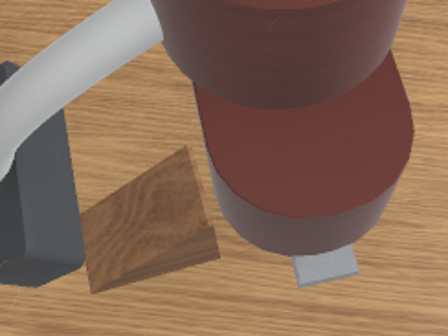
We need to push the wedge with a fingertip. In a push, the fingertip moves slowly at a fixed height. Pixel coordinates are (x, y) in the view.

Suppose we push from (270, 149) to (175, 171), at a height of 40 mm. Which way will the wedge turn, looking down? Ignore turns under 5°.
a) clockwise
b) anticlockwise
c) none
b

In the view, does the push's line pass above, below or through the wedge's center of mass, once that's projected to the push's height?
Above it

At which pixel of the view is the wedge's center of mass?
(162, 221)

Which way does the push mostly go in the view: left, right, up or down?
left
